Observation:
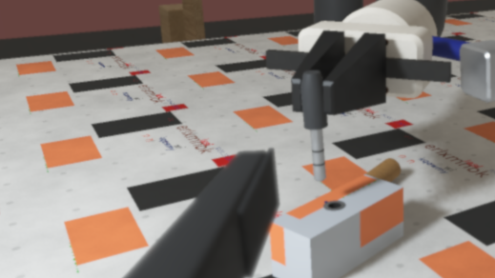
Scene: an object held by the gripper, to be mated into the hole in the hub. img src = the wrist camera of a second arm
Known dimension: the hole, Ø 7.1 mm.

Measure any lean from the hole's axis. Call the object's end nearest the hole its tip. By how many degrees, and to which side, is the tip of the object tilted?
2.1° to the right
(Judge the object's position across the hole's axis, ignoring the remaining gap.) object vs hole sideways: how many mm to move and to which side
7.1 mm, right
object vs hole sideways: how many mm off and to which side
7.1 mm, left
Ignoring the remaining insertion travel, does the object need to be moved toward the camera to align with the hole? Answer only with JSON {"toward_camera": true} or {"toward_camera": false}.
{"toward_camera": true}
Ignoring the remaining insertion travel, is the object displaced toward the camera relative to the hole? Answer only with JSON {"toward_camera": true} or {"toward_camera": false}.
{"toward_camera": false}
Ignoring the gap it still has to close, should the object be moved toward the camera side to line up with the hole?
Yes
